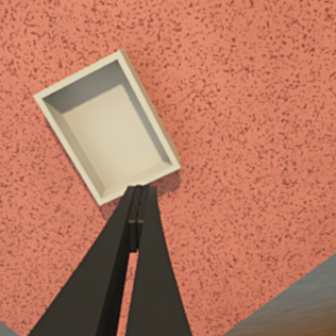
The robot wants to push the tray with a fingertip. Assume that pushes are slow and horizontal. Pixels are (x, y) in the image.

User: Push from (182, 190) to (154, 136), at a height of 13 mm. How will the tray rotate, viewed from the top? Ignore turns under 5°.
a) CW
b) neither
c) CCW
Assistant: c
